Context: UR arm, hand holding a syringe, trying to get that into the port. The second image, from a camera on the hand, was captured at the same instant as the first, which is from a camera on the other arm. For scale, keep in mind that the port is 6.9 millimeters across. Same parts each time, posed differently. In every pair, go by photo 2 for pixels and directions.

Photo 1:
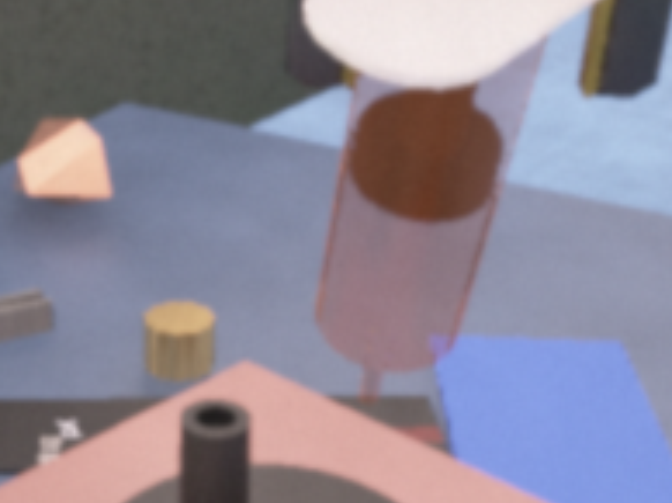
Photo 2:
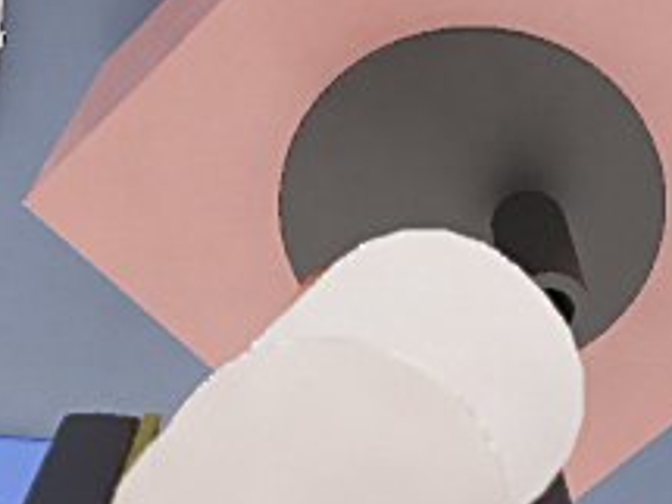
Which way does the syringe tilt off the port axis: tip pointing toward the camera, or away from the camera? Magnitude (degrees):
Away, 21°

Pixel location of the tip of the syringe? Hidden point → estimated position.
[375, 316]

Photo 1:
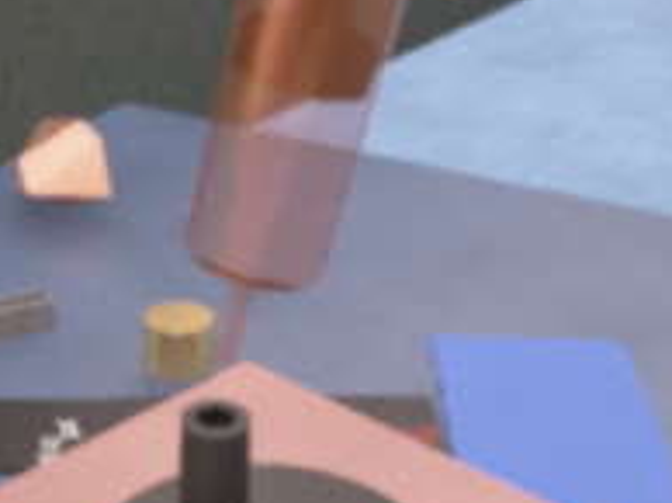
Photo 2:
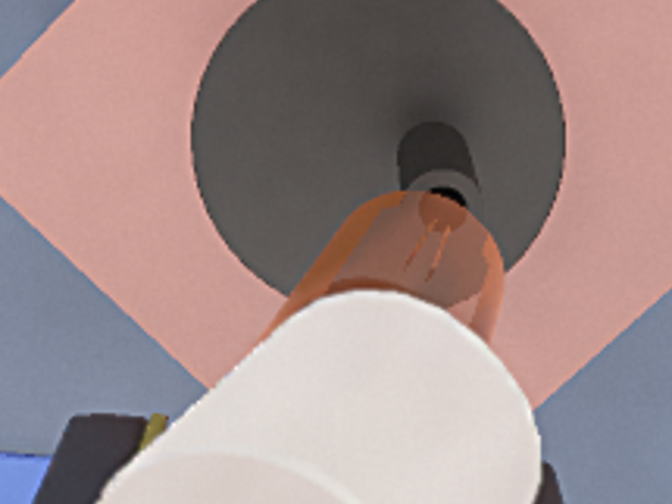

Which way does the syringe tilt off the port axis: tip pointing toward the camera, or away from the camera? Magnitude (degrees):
Away, 4°

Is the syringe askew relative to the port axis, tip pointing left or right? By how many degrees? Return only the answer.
Right, 11°

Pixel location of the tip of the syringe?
[438, 229]

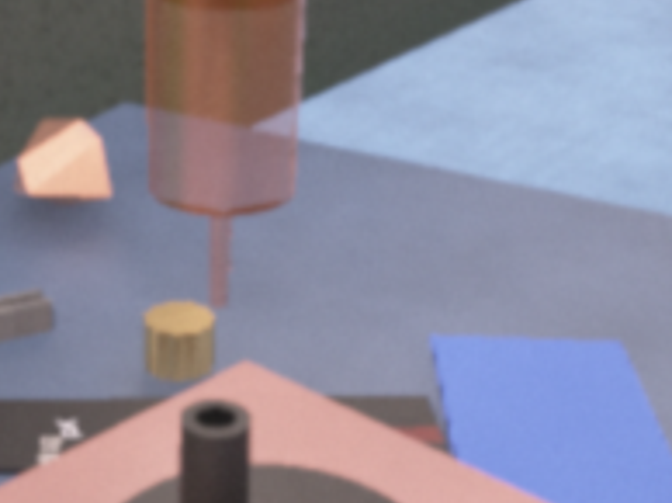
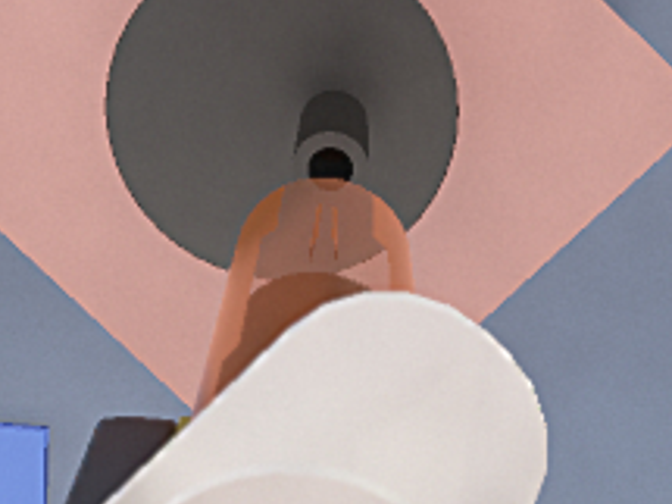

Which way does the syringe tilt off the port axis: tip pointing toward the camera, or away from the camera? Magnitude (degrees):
0°

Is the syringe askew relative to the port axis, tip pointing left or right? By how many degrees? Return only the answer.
0°

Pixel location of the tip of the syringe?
[326, 212]

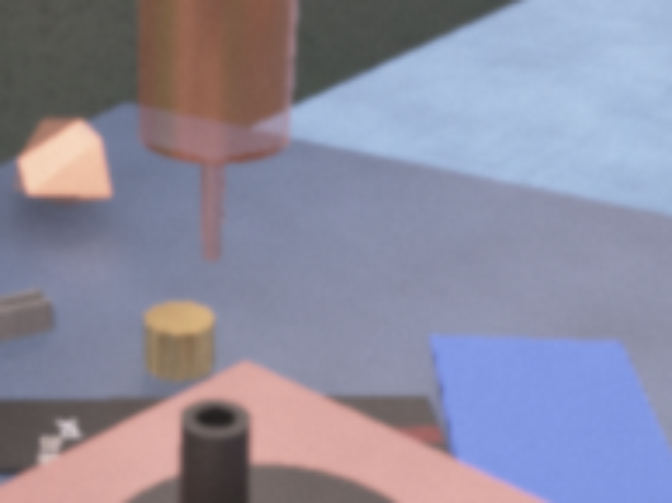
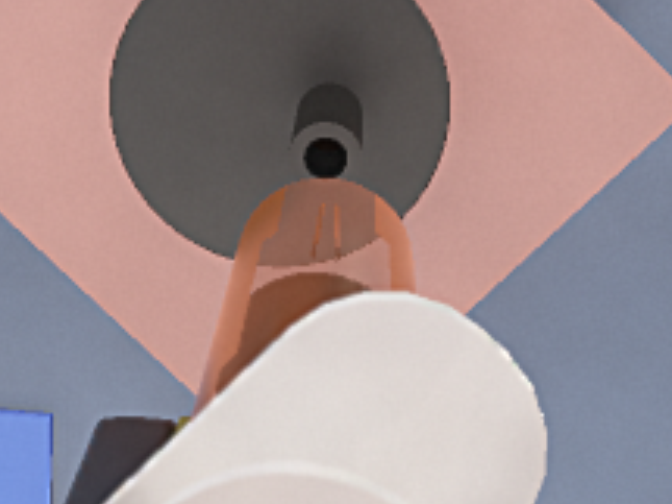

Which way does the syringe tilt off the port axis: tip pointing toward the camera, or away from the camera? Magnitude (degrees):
0°

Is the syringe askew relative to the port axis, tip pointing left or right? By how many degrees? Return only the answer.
0°

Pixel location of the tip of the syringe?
[329, 212]

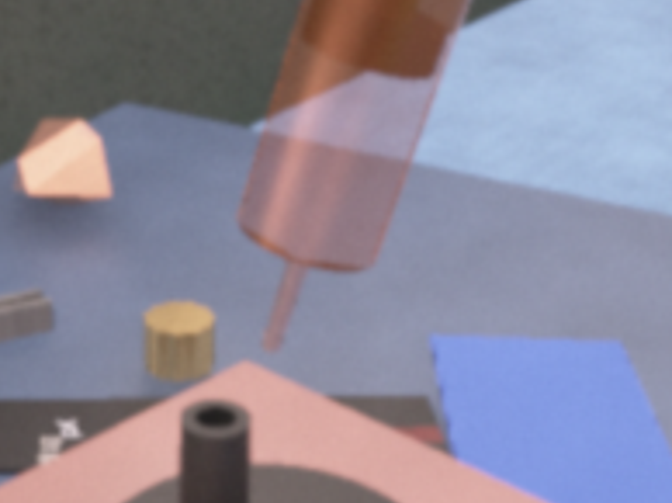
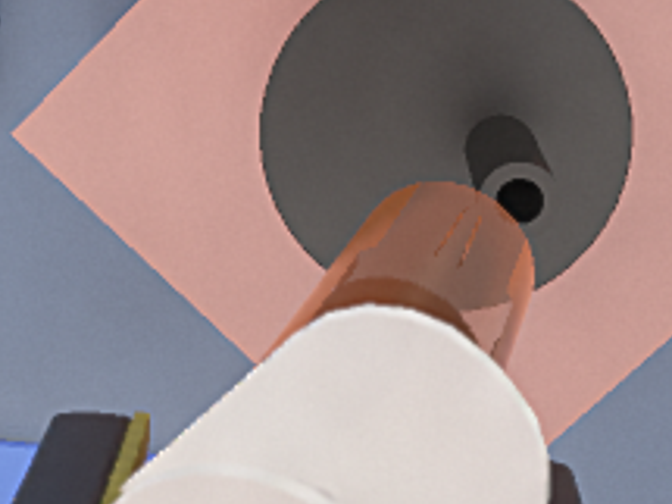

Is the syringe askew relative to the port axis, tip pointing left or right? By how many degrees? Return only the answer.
Right, 14°

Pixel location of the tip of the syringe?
[471, 216]
